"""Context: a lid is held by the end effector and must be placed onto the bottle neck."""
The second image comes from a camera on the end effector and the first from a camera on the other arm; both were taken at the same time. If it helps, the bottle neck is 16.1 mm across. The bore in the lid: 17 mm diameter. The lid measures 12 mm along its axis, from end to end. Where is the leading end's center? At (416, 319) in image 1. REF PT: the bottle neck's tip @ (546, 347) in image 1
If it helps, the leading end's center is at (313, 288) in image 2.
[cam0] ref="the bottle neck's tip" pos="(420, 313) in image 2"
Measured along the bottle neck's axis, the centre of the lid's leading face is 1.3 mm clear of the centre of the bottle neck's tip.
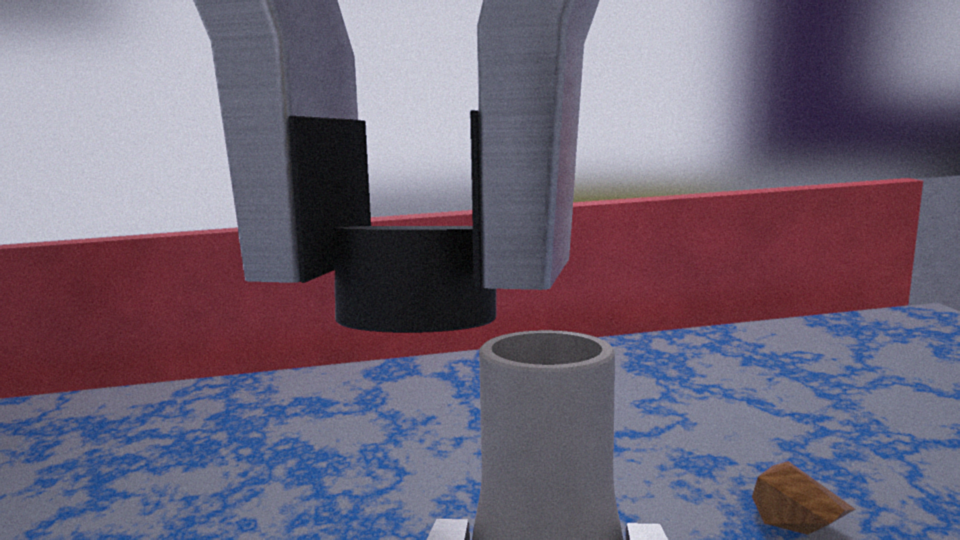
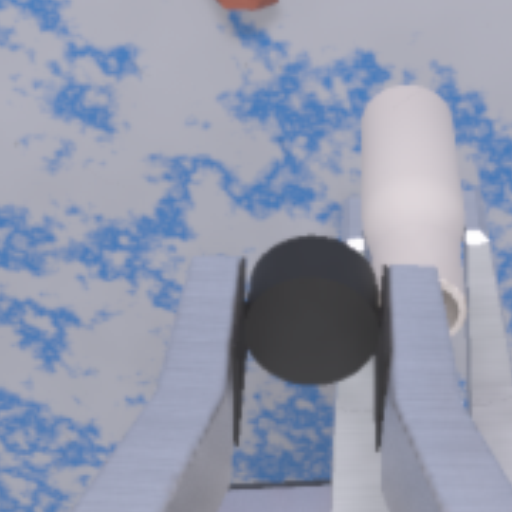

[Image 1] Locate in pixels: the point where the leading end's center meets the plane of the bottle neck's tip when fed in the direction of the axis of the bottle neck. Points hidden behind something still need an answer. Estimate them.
(417, 329)
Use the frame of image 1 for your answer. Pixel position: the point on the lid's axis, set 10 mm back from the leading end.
(416, 243)
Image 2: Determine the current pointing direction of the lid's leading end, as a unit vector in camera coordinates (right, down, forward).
[-0.02, -0.55, 0.84]
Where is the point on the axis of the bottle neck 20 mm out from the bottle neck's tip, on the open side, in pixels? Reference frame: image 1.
(546, 178)
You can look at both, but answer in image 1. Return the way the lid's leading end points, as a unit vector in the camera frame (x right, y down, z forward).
[0.00, 1.00, 0.08]
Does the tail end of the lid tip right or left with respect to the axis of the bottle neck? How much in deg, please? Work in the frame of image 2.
0°
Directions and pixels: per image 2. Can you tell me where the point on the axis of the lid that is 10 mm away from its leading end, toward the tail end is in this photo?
(311, 325)
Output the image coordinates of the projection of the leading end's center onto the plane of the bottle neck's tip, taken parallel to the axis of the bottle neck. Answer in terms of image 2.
(313, 283)
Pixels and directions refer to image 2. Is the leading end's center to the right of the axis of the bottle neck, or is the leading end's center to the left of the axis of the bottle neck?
left
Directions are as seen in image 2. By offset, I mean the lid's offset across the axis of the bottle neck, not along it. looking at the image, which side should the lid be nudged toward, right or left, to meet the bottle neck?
right
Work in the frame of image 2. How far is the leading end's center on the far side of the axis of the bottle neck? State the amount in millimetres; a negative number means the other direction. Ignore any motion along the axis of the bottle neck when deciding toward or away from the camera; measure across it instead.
-7.0
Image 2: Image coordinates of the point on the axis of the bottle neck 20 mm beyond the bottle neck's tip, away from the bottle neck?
(425, 398)
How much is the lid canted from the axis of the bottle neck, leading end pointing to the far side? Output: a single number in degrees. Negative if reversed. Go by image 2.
5
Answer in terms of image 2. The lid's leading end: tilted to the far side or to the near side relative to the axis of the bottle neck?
far side
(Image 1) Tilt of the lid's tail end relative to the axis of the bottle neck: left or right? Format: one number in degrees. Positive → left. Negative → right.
-1
